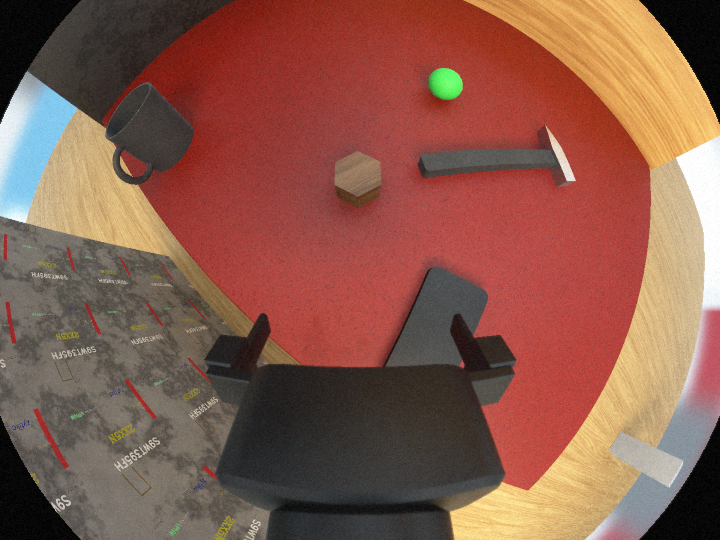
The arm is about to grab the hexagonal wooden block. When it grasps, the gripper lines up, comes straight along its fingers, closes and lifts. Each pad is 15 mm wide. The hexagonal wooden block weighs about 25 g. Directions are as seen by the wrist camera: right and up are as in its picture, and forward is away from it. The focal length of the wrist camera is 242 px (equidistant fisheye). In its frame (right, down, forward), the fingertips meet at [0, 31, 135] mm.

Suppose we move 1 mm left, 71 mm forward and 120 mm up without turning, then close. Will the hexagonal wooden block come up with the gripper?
Yes.

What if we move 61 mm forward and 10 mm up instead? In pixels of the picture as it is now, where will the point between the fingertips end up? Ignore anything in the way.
[360, 296]

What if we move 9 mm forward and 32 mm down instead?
[360, 370]

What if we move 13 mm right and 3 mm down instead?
[382, 330]

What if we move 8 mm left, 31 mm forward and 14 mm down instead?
[349, 334]

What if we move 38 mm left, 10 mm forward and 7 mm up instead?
[299, 309]

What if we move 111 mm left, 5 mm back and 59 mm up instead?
[191, 228]
